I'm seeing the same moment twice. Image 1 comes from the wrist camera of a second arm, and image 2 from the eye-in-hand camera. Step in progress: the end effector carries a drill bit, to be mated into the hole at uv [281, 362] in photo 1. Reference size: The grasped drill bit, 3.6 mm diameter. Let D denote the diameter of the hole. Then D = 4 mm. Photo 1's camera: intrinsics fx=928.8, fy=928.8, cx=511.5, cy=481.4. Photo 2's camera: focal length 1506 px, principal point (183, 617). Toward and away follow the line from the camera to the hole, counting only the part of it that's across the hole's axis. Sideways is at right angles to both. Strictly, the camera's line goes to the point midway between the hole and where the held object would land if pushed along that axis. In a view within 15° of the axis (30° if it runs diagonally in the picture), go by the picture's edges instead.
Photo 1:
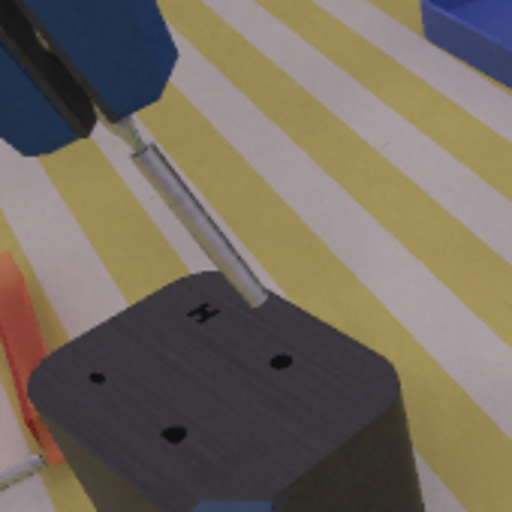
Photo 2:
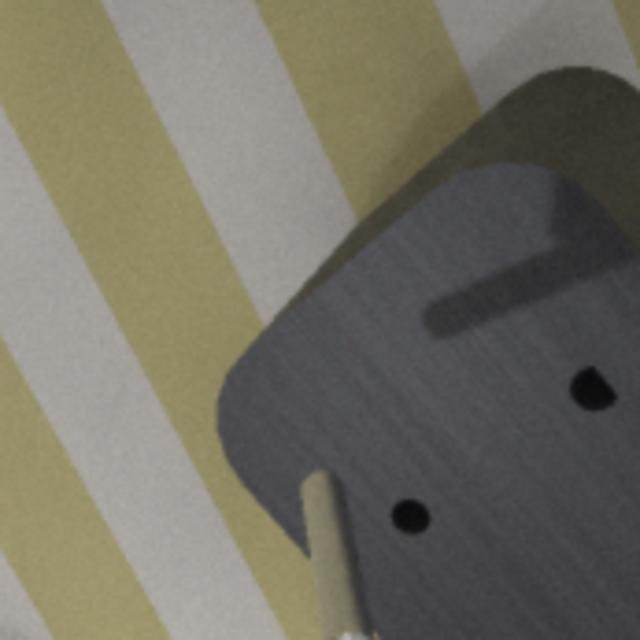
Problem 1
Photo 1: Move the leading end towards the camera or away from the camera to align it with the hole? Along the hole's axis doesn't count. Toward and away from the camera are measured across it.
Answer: Away
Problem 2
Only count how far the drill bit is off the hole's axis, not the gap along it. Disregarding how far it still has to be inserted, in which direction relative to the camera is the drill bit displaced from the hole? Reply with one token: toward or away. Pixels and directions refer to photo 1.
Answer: toward
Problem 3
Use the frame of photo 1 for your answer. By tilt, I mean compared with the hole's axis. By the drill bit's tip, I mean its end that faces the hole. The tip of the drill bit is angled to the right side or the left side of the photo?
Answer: It is angled to the right side.
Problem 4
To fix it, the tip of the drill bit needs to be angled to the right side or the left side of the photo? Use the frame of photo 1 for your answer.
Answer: It needs to be angled to the left side.
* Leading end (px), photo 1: (259, 301)
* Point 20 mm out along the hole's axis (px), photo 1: (250, 264)
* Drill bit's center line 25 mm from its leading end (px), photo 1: (144, 154)
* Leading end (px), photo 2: (322, 488)
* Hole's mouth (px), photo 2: (410, 517)
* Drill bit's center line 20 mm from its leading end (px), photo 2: (344, 612)
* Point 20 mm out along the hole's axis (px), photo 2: (361, 614)
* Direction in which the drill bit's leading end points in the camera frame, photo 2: [0.00, -0.52, 0.85]
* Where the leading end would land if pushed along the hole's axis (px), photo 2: (384, 391)
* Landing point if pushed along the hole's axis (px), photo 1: (295, 412)
